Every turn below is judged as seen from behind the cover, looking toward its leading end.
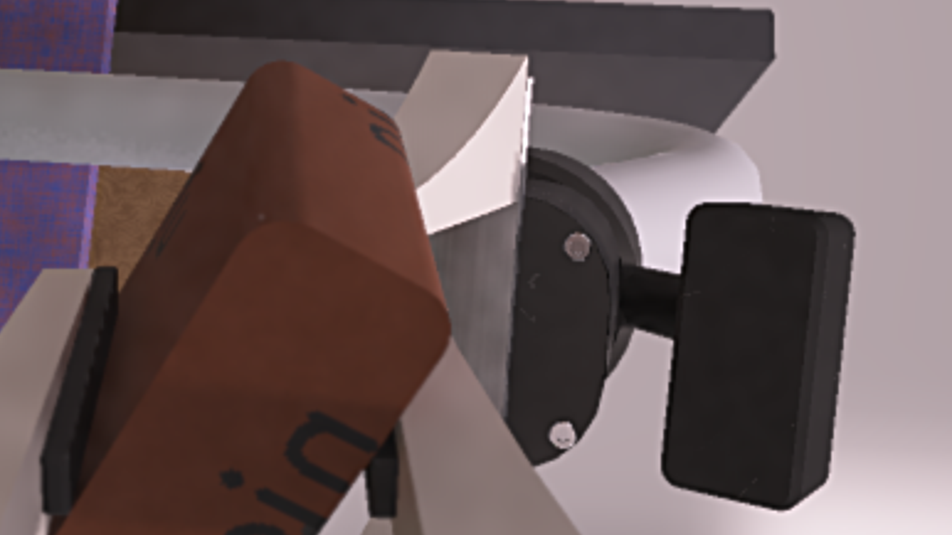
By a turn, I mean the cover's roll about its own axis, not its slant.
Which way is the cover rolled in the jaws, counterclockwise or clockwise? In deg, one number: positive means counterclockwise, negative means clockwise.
-29.4
